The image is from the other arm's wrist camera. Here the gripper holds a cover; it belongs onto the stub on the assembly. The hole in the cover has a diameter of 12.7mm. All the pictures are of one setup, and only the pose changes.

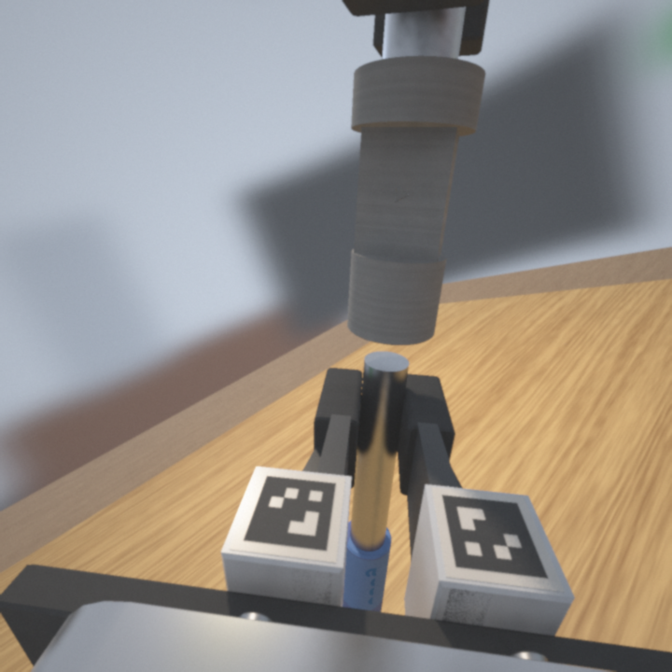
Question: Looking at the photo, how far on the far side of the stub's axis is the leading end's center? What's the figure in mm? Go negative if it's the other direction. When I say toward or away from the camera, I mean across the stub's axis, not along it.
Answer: 0

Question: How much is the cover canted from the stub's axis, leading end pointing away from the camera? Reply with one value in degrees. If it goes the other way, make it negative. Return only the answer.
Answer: 0

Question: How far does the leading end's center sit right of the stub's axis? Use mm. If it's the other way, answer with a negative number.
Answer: 0

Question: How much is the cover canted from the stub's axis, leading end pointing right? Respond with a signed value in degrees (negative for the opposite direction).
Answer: 0

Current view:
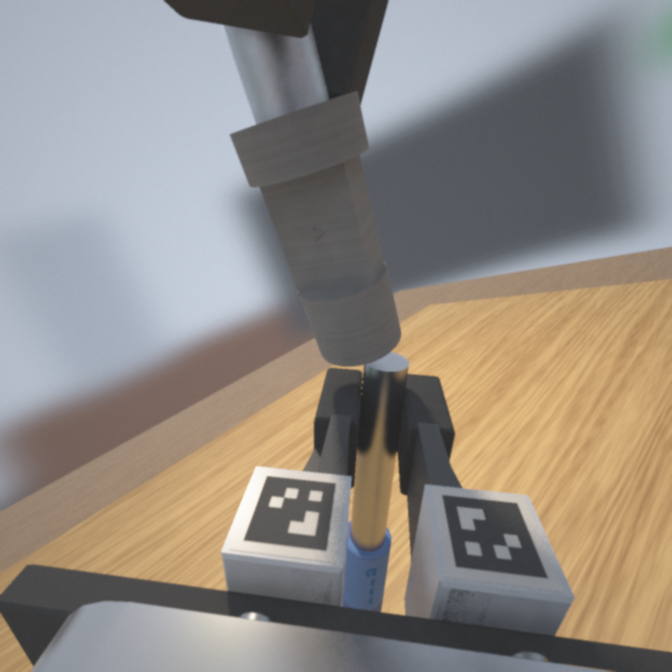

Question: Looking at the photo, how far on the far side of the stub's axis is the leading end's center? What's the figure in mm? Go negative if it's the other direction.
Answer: 1

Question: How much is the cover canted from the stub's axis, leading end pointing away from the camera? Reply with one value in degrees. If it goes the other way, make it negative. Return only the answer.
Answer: 12

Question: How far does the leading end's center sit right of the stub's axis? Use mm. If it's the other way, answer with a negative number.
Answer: -7

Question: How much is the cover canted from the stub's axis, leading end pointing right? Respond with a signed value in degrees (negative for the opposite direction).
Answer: 17

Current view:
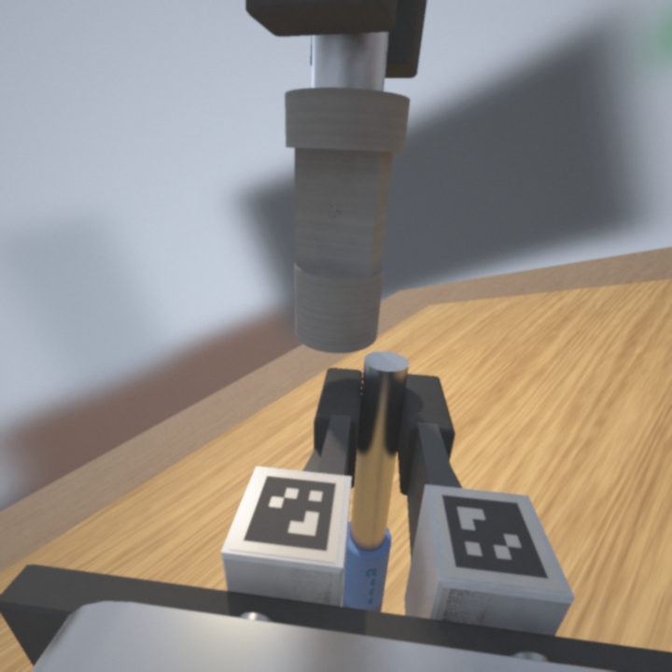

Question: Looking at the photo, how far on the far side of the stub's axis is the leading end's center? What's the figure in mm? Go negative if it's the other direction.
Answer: 3

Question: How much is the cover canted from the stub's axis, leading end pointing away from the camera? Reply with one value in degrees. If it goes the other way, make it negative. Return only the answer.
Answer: 4

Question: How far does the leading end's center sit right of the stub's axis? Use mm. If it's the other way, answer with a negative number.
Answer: -14

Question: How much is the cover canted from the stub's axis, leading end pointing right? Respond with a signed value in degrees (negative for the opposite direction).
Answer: 0

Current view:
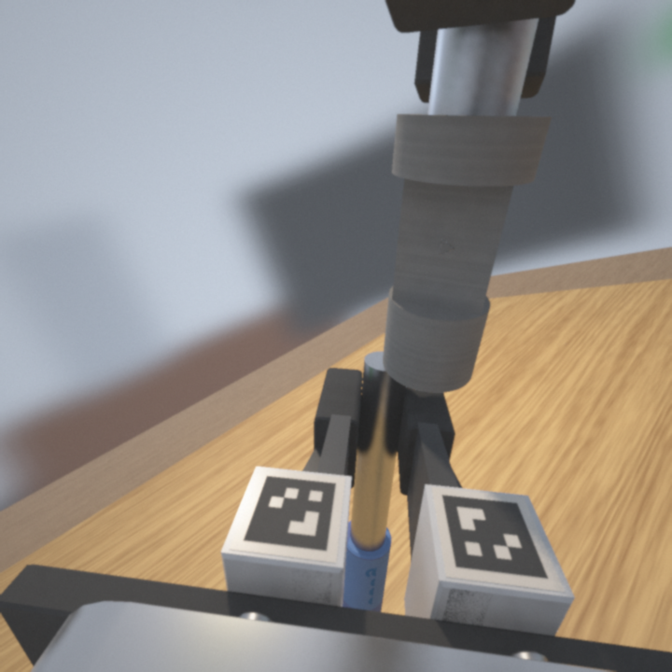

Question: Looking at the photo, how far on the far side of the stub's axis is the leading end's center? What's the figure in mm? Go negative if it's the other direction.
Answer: -3

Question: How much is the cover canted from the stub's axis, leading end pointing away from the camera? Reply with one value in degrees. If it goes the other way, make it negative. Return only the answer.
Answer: 9

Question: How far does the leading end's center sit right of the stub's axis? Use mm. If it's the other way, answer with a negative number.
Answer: 10

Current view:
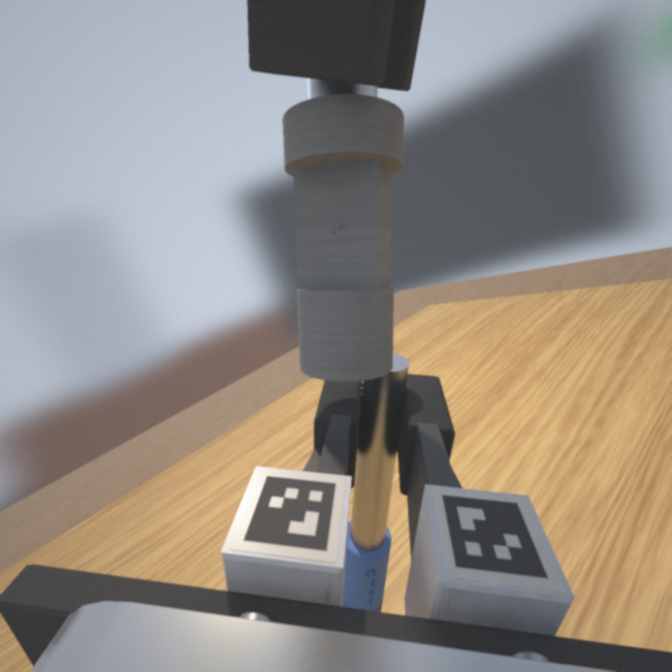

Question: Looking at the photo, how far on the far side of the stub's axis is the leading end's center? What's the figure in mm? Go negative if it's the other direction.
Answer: -11

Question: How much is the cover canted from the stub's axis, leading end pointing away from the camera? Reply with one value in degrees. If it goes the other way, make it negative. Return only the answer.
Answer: -12

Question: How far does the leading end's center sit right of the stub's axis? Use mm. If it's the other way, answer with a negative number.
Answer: -10

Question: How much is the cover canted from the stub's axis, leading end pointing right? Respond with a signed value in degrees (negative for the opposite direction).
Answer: 5
